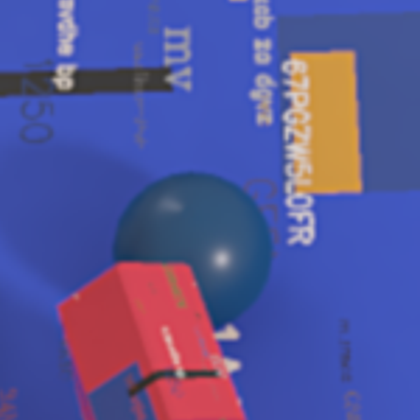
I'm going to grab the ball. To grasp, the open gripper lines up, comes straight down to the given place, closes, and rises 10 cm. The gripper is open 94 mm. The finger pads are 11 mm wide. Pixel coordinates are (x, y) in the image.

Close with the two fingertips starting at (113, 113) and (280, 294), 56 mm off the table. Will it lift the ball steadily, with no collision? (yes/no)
no
